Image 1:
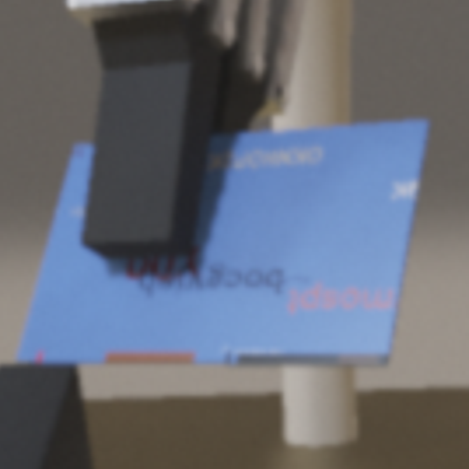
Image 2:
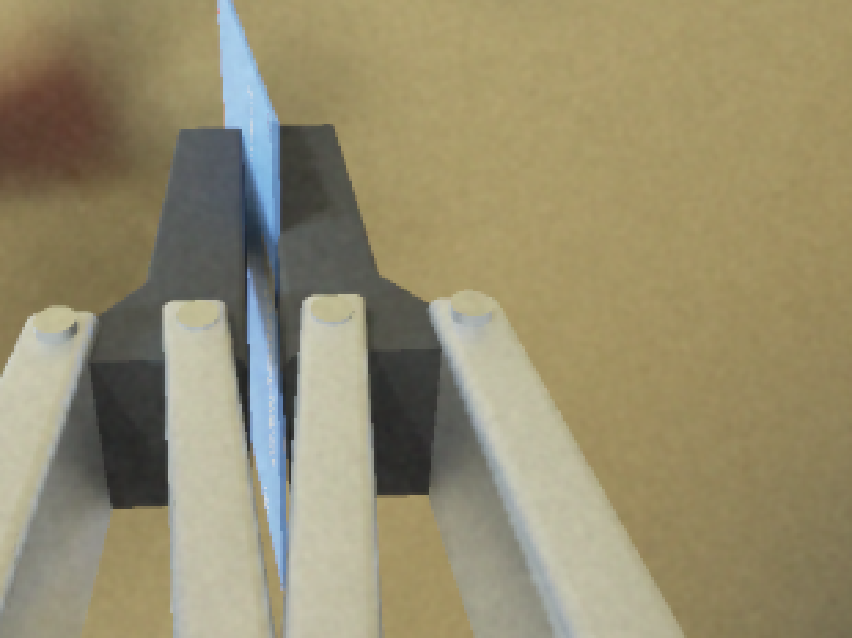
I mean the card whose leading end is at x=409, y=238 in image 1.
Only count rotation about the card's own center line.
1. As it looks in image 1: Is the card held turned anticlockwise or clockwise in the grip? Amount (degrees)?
7.7 degrees clockwise
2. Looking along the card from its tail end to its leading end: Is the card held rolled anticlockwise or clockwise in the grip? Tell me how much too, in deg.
7.7 degrees anticlockwise
